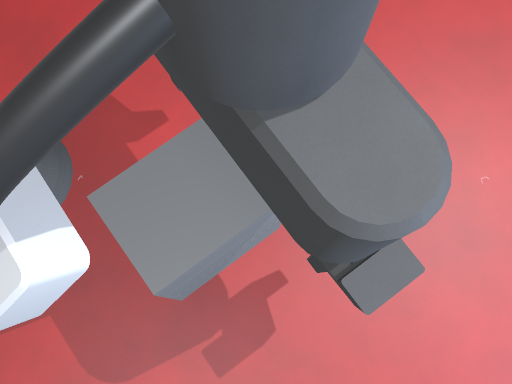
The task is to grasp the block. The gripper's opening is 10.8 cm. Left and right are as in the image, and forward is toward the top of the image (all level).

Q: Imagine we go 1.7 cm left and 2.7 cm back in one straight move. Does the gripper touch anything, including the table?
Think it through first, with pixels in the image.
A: Path of the gripper's tip: (258, 159) to (224, 212)
Height above the table: 5.5 cm to 5.5 cm
Nothing is in the way.
Answer: No.
